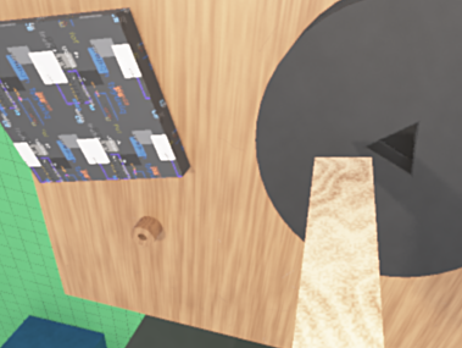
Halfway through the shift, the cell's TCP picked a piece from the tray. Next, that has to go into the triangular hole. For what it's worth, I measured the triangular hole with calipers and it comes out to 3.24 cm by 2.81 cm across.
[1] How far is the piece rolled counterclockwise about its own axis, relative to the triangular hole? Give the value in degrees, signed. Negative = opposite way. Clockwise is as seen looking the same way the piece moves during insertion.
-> -29
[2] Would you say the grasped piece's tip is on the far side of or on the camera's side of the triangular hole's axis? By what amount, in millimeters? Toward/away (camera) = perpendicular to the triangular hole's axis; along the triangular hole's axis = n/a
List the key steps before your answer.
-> Leading end at (343, 170), triangular hole at (397, 149)
Gap along the axis ≈ 44.2 mm
Pushed straight in, it lands at (352, 132)
Its miss has a component of 11.7 px towards the camera
Scale that way ≈ 1.64 px/mm
Offset = 11.7 / 1.64 = 7.1 mm
Answer: camera's side, 7.1 mm
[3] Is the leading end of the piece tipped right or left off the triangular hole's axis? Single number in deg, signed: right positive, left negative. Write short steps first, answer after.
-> Leading end at (343, 170)
50 mm back along its center line: (341, 237)
If it were straight, that would be at (329, 231)
The difference has a component of 13.1 px right
At about 2.47 px/mm, that's 13.1 / 2.47 = 5.3 mm
Its back end leans asin(5.3 / 50) = 6° that way, so its leading end points left
Answer: -6
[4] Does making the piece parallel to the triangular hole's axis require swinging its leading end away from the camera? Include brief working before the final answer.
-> Leading end at (343, 170)
50 mm back along its center line: (341, 237)
If it were straight, that would be at (329, 231)
The difference has a component of 4.2 px away from the camera
At about 1.95 px/mm, that's 4.2 / 1.95 = 2.2 mm
Its back end leans asin(2.2 / 50) = 3° that way, so its leading end points towards the camera
Answer: yes
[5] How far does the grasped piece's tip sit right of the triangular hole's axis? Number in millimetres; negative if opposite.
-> -27.1
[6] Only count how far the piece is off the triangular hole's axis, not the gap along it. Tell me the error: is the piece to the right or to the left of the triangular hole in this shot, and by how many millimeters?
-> To the left, 27.1 millimeters
